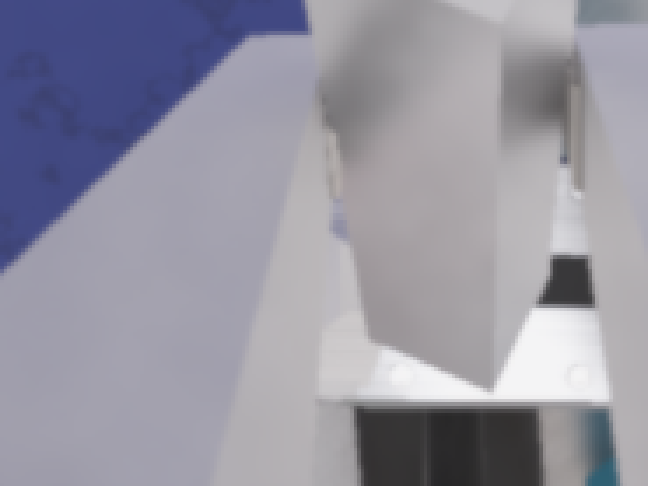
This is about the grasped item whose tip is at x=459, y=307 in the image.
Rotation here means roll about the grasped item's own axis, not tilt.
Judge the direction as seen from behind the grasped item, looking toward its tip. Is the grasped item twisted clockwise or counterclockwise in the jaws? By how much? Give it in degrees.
clockwise, 26.6 degrees
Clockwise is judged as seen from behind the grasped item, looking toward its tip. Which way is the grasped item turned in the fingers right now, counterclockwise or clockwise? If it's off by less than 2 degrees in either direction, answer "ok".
clockwise
